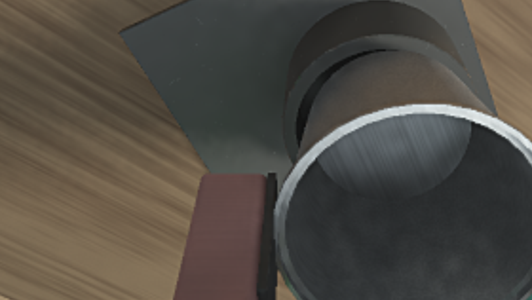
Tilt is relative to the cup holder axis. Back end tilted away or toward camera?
toward
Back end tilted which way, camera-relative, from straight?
Toward the camera.
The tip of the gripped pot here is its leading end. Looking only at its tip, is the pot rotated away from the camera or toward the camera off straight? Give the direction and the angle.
Away from the camera, 5.6°
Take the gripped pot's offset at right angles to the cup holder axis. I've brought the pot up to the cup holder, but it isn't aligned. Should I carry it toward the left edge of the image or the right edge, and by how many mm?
The left edge, 2 mm
